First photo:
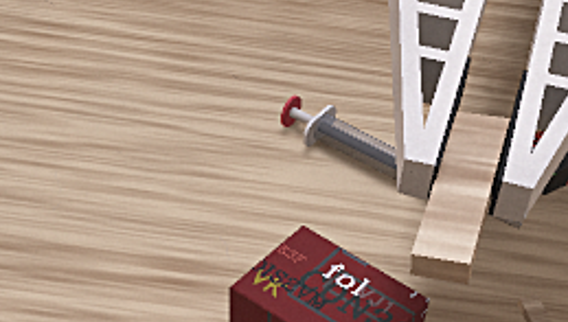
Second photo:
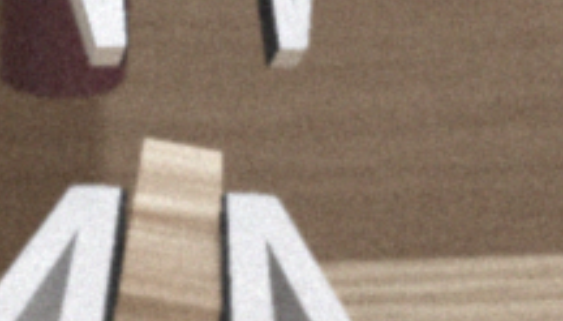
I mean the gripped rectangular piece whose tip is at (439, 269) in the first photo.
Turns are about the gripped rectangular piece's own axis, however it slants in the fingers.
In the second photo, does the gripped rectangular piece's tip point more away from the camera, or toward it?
away

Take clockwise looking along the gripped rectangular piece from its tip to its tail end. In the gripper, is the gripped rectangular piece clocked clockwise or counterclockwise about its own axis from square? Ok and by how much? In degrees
7° counterclockwise

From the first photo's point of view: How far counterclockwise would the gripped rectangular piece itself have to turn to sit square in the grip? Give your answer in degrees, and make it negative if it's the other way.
-7

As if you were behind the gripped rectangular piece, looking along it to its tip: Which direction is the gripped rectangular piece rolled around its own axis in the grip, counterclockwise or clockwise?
clockwise
